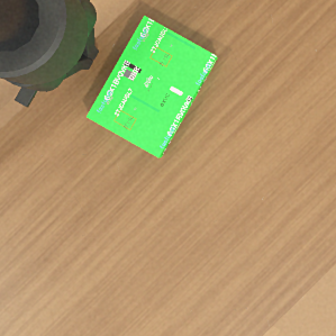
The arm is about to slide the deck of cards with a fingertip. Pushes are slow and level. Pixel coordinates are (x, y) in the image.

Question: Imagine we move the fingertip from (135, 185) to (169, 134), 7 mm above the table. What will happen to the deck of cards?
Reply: It slides, and turns counterclockwise by about 15° (seen from above).

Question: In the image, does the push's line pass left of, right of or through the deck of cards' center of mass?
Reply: Right of it

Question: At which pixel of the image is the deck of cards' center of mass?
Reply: (152, 87)

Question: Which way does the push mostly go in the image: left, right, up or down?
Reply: up
